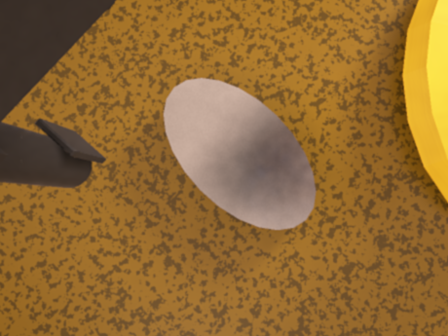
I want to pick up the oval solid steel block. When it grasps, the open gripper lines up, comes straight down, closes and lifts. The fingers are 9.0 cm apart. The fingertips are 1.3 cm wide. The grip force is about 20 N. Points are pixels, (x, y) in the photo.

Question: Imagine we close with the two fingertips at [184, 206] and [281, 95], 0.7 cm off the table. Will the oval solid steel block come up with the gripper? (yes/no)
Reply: yes
